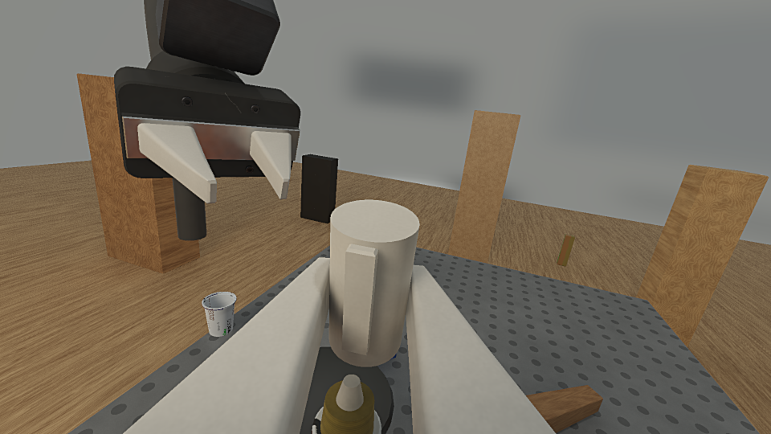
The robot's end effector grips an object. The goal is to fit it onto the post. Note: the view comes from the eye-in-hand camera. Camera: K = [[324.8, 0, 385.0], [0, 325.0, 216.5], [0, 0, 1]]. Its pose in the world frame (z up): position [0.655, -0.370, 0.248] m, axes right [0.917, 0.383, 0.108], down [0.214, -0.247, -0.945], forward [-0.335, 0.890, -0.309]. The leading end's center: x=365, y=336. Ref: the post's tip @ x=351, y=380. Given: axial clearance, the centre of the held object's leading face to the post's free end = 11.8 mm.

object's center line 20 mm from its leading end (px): x=370, y=273
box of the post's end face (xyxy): [343, 374, 360, 387]
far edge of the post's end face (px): x=352, y=374
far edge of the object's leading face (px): x=367, y=310
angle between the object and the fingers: 90°
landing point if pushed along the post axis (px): x=361, y=373
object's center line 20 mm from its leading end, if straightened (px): x=372, y=266
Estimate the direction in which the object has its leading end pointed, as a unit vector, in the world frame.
[-0.05, 0.16, -0.99]
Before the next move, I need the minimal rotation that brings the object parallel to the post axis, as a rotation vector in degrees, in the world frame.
[-9, -3, 0]
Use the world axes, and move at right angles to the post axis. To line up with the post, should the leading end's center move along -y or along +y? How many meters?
0.004 m -y
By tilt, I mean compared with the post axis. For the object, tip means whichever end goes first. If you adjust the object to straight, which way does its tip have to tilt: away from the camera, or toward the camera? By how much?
Toward the camera, 9 degrees
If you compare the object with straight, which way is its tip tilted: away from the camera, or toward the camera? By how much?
Away from the camera, 9 degrees
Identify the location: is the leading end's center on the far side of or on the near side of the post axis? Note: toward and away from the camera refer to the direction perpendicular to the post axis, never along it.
far side
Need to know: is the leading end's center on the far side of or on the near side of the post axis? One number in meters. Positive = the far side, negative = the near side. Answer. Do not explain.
+0.003
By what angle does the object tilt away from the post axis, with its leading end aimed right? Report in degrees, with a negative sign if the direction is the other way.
+1
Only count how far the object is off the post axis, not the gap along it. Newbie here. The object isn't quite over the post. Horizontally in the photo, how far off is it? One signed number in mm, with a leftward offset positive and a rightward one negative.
-2 mm
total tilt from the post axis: 9°
